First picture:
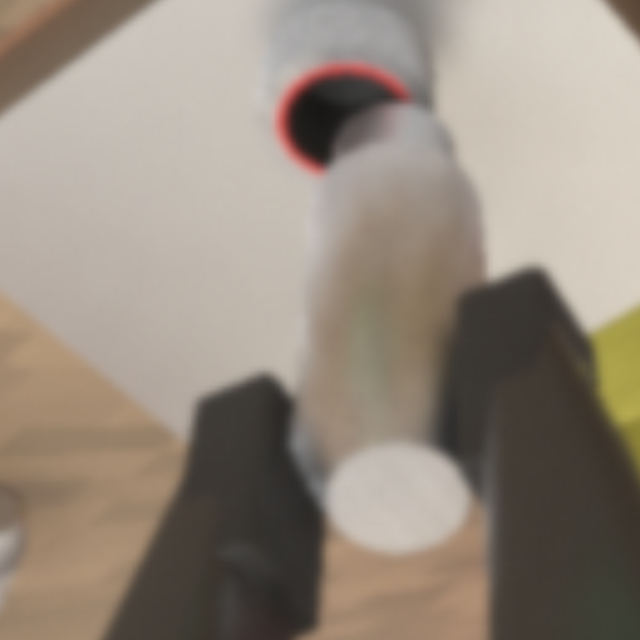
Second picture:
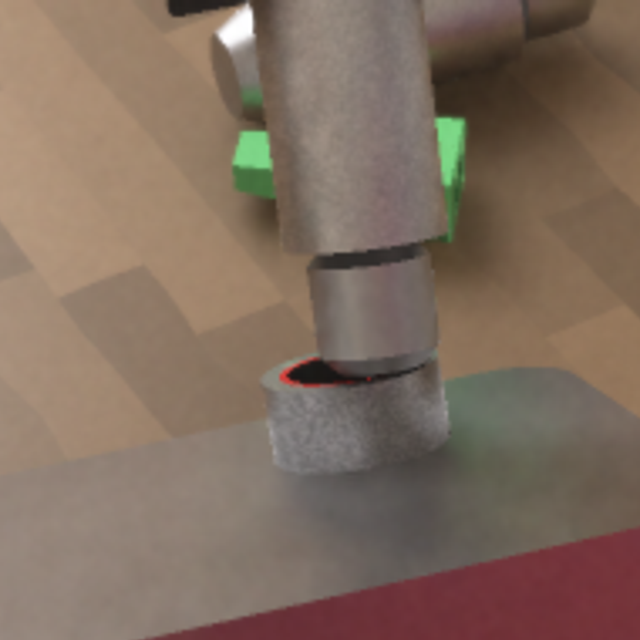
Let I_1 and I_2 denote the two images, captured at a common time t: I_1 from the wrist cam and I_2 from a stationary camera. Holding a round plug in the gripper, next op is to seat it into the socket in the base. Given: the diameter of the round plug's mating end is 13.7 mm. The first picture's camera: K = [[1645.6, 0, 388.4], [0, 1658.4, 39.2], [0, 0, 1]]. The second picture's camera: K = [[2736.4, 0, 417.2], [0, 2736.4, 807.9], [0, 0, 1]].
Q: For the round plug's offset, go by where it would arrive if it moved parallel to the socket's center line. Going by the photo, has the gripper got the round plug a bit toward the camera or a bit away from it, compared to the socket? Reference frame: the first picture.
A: A bit away from the camera, 3 mm.
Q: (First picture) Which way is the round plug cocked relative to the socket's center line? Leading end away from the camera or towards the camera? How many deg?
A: away, 5°
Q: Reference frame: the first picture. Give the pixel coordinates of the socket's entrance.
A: x=346, y=123
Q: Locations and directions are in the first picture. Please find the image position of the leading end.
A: x=395, y=146
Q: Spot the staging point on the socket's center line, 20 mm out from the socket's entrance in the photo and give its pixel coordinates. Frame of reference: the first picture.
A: x=343, y=238
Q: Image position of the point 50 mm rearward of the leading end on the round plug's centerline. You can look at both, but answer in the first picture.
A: x=397, y=451
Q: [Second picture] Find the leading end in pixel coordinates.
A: x=381, y=367
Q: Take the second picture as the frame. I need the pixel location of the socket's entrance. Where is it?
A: x=349, y=366
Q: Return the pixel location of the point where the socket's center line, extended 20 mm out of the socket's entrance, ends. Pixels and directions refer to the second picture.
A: x=320, y=190
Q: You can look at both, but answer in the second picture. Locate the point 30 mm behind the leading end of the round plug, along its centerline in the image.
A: x=347, y=91
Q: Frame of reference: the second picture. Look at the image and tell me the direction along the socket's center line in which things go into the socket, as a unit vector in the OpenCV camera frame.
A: [0.15, 0.91, 0.38]
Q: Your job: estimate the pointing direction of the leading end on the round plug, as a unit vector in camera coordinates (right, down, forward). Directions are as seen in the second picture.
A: [0.12, 0.94, 0.31]
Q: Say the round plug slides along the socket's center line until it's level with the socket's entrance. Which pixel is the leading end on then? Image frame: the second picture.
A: x=382, y=371
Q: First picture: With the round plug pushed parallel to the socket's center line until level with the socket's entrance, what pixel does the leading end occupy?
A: x=395, y=143
